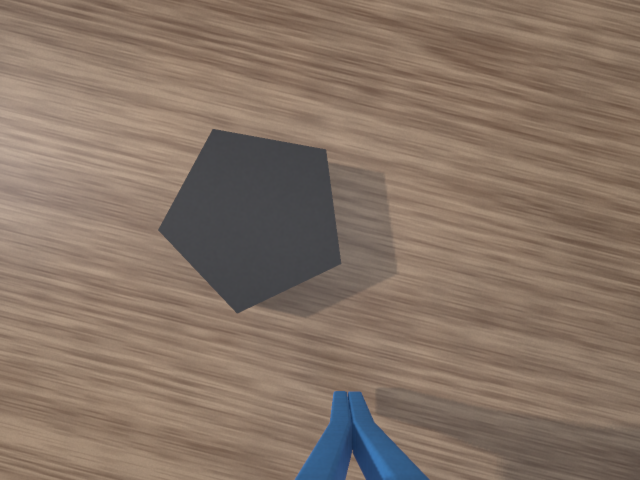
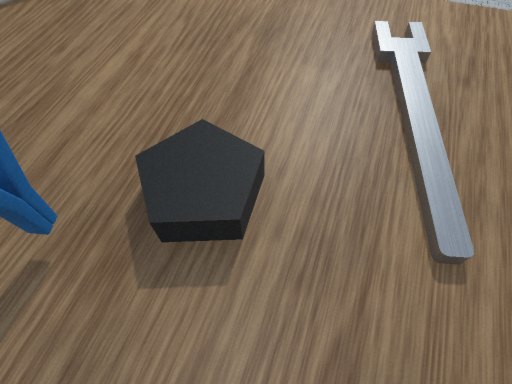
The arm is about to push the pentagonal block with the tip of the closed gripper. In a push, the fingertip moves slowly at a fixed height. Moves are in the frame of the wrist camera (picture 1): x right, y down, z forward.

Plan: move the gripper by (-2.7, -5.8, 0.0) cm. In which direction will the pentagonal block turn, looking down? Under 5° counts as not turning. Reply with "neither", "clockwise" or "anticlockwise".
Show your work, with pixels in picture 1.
The push goes from (347, 406) to (280, 262).
In picture 1, it goes mostly up.
The center of mass is at (259, 218).
The push's line passes through the center of mass.
Pushing up, through the center of mass, slides it with almost no turn.
Answer: neither
